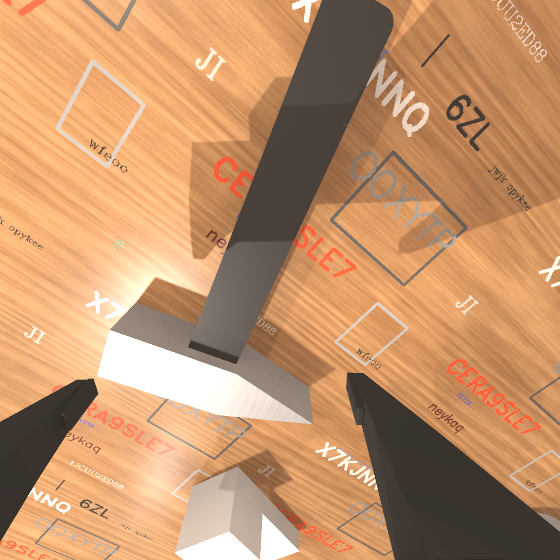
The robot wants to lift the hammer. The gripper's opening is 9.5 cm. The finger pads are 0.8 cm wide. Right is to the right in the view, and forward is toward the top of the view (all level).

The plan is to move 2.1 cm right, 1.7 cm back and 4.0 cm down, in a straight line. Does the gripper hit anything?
Yes.
